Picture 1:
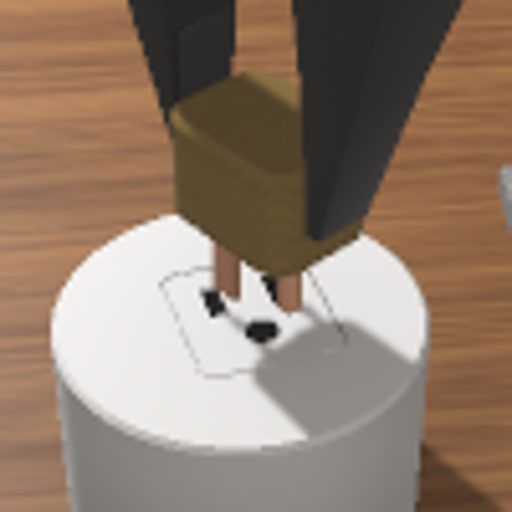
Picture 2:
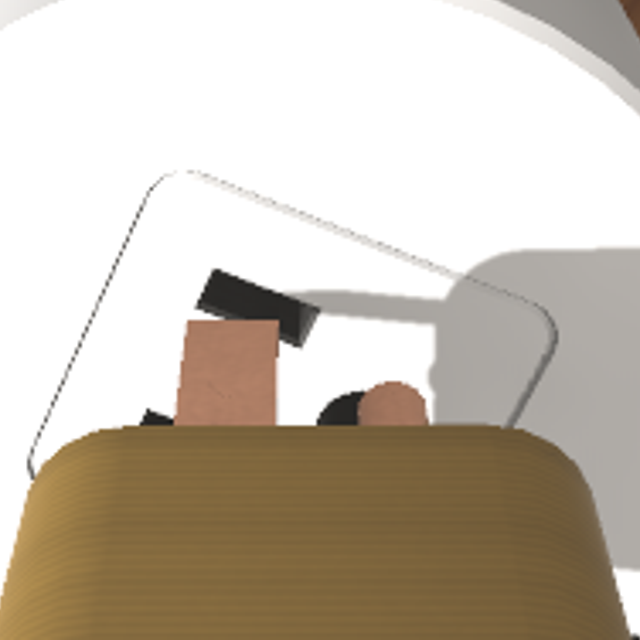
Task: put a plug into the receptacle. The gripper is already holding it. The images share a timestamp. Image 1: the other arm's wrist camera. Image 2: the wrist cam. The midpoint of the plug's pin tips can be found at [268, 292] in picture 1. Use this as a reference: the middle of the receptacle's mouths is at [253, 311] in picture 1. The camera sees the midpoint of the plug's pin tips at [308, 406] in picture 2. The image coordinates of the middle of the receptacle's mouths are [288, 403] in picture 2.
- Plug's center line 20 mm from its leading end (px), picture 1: [268, 210]
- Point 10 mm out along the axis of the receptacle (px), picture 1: [252, 272]
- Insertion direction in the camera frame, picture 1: [-0.04, 0.78, 0.63]
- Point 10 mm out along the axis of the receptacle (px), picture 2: [287, 498]
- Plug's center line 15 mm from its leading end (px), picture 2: [309, 565]
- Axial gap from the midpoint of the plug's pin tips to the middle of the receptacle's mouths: 4.2 mm
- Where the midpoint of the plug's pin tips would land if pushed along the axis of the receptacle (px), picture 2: [307, 369]
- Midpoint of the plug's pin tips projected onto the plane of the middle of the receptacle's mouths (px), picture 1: [268, 308]
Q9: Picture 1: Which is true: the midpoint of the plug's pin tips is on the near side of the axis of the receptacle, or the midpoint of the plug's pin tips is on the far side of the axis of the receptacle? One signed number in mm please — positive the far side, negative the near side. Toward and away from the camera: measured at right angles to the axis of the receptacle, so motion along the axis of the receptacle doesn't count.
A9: 0.8
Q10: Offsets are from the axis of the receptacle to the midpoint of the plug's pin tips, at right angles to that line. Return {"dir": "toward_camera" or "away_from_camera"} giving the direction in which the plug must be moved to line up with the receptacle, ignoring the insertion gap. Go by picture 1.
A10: {"dir": "toward_camera"}
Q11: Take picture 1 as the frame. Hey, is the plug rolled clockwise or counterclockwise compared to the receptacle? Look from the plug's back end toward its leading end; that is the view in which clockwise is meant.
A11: Counterclockwise
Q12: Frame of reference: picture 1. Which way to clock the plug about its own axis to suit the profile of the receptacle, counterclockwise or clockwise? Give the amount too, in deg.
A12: 24° clockwise
